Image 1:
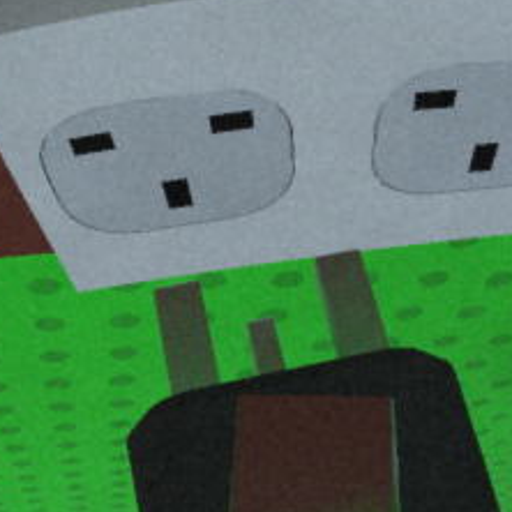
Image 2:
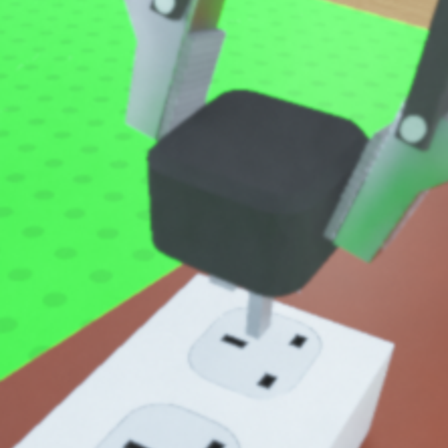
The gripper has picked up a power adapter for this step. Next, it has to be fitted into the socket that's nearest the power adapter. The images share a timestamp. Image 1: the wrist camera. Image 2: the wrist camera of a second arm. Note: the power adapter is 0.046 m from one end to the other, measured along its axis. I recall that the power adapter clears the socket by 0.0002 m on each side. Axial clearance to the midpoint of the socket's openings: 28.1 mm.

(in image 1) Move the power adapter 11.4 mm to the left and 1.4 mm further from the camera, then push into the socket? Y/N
No. Swing the power adapter's rear end 5° to the left, pivoting on its leading end. Roll it 3° anticlockwise, as seen from its rear end. Then make that move, and slide it straight in.
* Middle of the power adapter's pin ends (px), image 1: (258, 306)
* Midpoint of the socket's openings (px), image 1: (170, 168)
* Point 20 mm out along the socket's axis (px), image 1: (178, 272)
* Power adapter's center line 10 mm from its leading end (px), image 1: (273, 367)
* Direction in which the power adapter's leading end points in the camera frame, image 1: [-0.25, -0.90, 0.36]
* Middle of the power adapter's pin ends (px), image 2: (247, 294)
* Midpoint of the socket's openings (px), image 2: (255, 349)
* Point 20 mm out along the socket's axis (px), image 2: (261, 297)
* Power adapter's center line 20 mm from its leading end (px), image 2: (252, 233)
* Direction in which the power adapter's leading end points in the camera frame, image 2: [0.01, 0.64, 0.77]
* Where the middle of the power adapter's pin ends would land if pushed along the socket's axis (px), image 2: (240, 371)
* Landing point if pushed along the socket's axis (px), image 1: (239, 155)

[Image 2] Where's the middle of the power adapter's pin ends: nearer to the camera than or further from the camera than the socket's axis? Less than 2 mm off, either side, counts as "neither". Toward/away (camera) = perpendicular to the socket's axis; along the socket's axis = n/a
Nearer

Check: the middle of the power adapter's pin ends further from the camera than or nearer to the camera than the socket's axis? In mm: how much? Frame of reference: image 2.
Nearer, 10.8 mm

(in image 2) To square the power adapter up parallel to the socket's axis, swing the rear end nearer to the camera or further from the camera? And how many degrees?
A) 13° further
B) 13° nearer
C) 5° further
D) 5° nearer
C
